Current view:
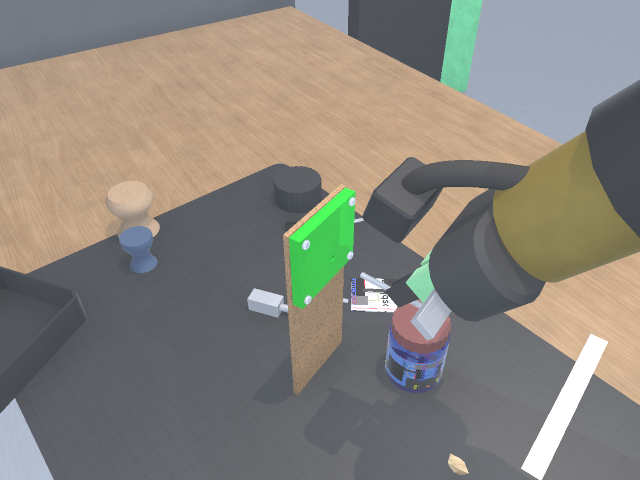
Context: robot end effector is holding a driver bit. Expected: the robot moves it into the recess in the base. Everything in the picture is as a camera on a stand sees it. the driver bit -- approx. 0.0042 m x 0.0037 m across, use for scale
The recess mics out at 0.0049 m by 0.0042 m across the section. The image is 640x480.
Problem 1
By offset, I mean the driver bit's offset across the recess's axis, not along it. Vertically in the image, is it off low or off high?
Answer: Low
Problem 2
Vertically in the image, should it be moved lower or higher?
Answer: Higher
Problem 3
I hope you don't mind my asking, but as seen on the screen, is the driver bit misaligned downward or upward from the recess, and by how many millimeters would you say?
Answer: Downward, 2.2 mm
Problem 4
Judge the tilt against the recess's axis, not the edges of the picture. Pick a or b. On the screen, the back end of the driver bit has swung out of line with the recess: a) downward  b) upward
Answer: a
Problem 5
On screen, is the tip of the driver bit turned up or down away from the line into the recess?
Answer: up
